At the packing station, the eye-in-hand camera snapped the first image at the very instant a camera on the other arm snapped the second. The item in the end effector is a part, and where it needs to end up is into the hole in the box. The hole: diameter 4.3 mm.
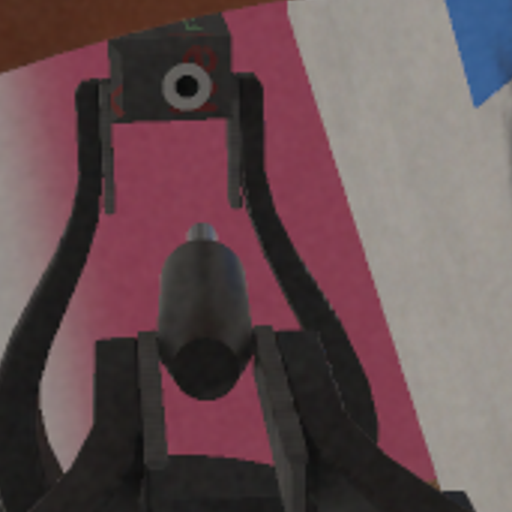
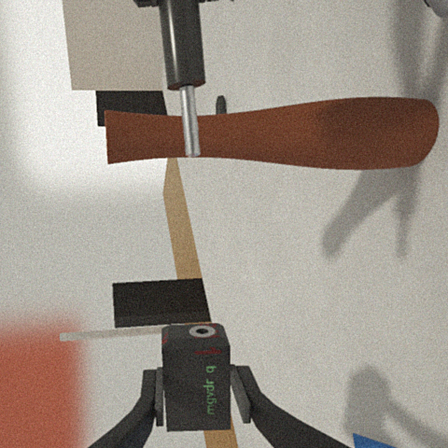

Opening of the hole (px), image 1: (186, 86)
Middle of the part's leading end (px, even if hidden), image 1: (201, 235)
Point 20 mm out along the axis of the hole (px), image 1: (194, 119)
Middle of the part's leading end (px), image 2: (193, 156)
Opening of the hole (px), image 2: (202, 331)
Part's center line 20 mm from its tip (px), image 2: (185, 77)
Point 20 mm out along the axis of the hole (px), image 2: (200, 273)
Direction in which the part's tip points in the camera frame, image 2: [0.13, 0.97, 0.22]
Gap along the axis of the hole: 0.0555 m
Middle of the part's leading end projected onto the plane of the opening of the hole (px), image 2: (198, 339)
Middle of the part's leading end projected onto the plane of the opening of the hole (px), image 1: (178, 116)
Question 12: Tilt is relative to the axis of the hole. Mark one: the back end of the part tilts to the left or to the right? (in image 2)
left
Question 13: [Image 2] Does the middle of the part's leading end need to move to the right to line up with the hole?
Yes
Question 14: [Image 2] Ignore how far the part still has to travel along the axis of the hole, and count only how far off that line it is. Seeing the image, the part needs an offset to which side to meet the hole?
The right
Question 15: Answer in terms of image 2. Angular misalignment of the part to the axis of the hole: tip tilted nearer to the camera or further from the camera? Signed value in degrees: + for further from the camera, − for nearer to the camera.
-5
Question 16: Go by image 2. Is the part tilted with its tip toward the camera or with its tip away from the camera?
It's tilted 5° with its tip toward the camera.
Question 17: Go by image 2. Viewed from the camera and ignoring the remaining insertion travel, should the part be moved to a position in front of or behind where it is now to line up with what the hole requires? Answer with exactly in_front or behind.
behind
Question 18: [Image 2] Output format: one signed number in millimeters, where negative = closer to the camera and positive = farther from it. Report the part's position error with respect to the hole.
-5.6
